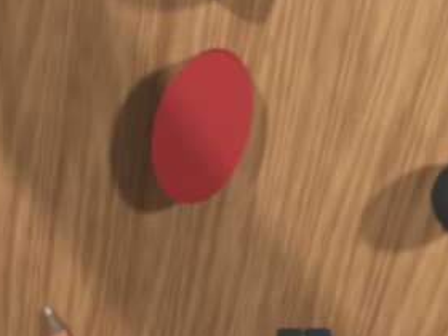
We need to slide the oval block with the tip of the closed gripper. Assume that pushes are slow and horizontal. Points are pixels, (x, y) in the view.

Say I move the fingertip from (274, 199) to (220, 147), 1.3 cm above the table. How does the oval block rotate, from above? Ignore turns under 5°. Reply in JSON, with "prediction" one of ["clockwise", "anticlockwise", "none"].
{"prediction": "none"}
